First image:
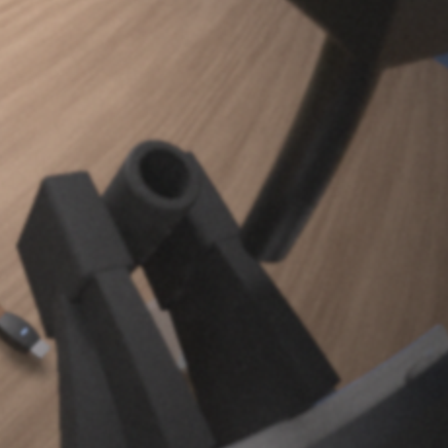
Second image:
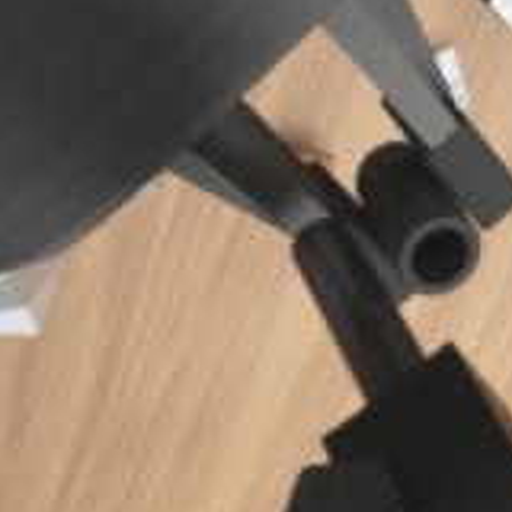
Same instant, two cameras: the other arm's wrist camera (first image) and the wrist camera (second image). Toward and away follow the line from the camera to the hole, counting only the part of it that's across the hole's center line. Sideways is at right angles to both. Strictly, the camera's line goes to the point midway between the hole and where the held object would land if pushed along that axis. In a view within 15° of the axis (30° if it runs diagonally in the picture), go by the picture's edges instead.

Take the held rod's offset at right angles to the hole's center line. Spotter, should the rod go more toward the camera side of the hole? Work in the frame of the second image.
No

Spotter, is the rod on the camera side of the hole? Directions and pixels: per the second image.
Yes

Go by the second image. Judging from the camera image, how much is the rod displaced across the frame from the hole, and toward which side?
12.9 mm toward the left

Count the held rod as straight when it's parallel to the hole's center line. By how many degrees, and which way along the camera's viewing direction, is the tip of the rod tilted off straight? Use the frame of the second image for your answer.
12° toward the camera

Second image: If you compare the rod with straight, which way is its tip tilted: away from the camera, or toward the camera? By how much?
Toward the camera, 12 degrees
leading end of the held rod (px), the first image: (262, 243)
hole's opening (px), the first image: (165, 173)
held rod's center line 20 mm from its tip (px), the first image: (328, 117)
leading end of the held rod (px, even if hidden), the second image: (318, 241)
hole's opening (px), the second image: (440, 257)
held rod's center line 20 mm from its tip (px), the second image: (378, 348)
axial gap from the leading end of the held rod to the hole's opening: 0.8 mm
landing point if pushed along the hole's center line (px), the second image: (317, 238)
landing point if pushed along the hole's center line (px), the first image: (259, 247)
